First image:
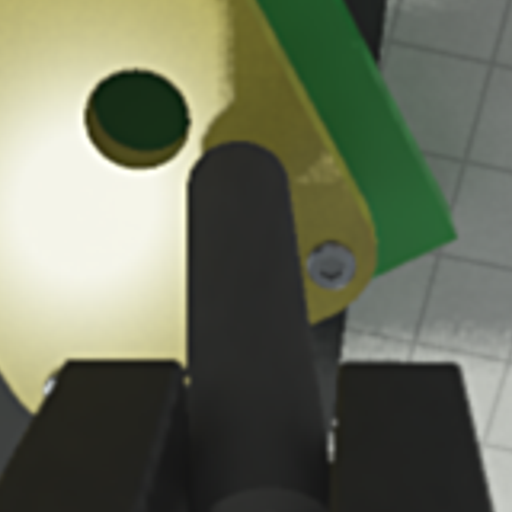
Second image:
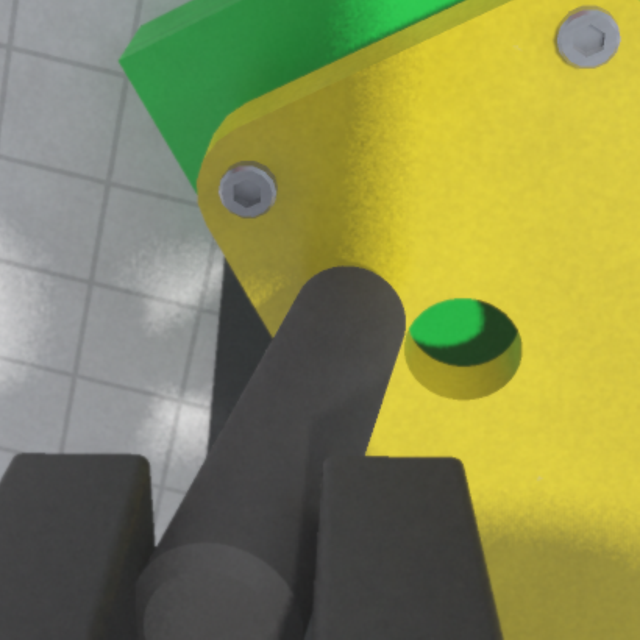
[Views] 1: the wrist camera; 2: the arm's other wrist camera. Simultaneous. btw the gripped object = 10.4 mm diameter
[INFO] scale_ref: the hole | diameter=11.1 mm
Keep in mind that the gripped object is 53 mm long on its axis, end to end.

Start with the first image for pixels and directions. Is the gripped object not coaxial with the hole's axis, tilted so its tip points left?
yes
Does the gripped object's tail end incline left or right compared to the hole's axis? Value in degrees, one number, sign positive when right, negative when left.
6.8
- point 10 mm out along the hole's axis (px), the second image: (462, 406)
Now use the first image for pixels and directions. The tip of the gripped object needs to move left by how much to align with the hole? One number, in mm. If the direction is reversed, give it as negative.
11.4
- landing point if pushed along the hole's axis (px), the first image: (239, 168)
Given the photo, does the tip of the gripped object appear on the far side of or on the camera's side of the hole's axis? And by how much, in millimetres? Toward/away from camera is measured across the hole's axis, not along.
far side, 2.2 mm
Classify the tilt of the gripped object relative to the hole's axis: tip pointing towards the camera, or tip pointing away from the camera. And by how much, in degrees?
towards, 6.7 degrees
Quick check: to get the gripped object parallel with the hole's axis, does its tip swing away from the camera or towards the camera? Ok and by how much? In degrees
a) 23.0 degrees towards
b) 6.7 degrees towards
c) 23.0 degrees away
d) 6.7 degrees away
d
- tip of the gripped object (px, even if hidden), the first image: (237, 181)
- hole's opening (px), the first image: (137, 120)
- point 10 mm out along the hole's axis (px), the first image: (124, 151)
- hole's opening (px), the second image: (463, 350)
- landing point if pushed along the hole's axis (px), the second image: (354, 295)
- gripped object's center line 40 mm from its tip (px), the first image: (256, 431)
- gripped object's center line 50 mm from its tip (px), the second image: (224, 601)
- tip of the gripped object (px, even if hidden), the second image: (350, 315)
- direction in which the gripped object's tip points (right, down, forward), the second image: [0.18, -0.31, 0.93]
